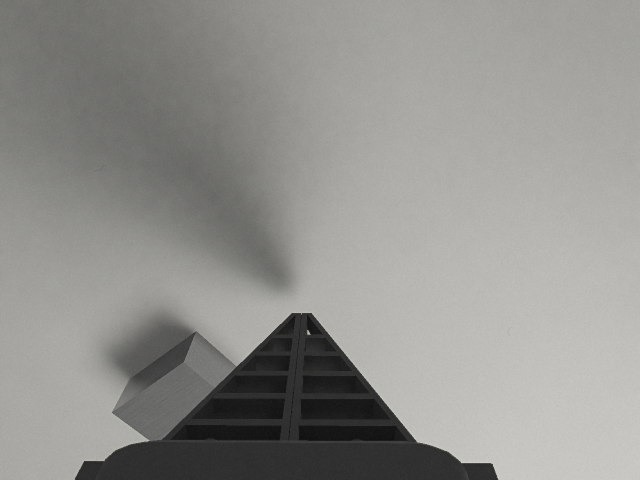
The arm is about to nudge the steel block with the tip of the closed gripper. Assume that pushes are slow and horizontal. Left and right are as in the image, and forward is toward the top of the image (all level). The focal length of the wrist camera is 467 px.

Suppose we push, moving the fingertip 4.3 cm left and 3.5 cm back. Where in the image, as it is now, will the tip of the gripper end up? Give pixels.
[205, 384]

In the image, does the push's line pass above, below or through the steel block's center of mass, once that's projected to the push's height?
Through it

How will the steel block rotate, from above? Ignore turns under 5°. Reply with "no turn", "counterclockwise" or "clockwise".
no turn

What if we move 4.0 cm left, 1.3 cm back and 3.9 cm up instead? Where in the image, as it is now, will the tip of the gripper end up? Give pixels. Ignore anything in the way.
[180, 418]

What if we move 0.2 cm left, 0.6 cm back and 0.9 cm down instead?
[297, 319]

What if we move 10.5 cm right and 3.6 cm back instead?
[544, 389]

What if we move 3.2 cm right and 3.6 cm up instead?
[391, 385]

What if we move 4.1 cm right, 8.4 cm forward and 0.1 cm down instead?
[425, 108]
